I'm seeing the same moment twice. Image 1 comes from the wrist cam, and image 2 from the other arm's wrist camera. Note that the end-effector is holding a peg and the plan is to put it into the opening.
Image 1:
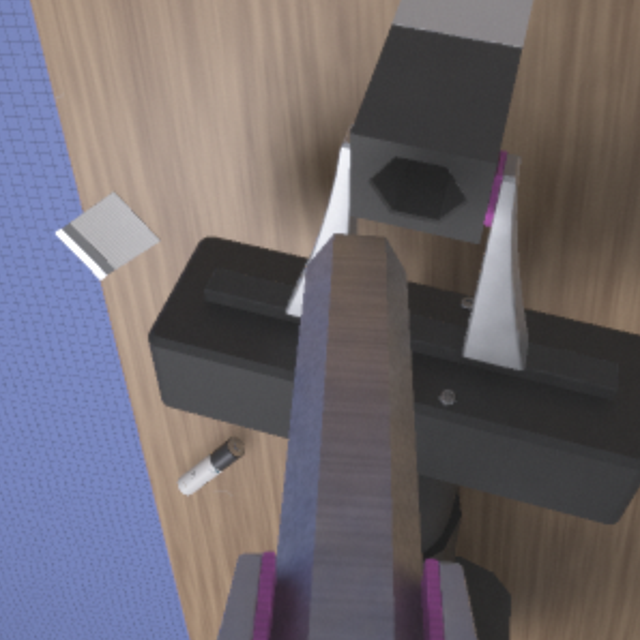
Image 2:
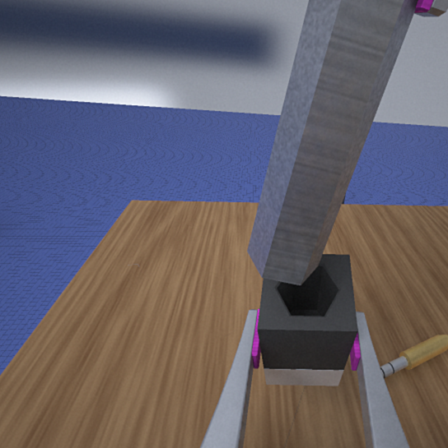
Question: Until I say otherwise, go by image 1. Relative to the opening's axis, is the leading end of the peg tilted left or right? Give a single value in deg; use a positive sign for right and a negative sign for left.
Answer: -11

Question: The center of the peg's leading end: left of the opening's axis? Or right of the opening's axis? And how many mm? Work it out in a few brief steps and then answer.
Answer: Leading end at [356, 266], opening at [417, 191]
Gap along the axis ≈ 22.0 mm
Pushed straight in, it lands at [380, 192]
Its miss has a component of 34.8 px left
Scale that way ≈ 4.3 px/mm
Offset = 34.8 / 4.3 = 8.1 mm
Final answer: left, 8.1 mm

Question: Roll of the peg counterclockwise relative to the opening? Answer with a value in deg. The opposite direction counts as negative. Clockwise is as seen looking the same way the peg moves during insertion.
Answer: -1

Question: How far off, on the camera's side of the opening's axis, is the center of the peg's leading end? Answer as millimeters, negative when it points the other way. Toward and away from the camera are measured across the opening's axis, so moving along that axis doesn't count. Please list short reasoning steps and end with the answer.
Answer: Image 1: leading end at [356, 266], opening at [417, 191]
Image 2: leading end at [282, 260], opening at [307, 288]
Let g be the gap along the axis, d the offset away from image 1's camera, and s the offset to the right in image 1
s ≈ -8.1 mm
In image 1 it looks 19.6 mm out along the axis: 0.77 g + 0.64 d + 0.02 s = 19.6
In image 2 it looks 7.2 mm out along the axis: 0.48 g - 0.88 d - 0.06 s = 7.2
Solving: g = 22.0 mm, d = 4.4 mm
Final answer: -4.4

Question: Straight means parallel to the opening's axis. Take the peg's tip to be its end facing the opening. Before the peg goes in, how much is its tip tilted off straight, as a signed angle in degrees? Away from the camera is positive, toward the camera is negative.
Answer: +18°
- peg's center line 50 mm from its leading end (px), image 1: [352, 453]
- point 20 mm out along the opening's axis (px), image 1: [397, 259]
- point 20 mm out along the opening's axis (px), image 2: [310, 256]
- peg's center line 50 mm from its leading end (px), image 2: [332, 100]
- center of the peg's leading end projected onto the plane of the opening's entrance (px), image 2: [283, 296]
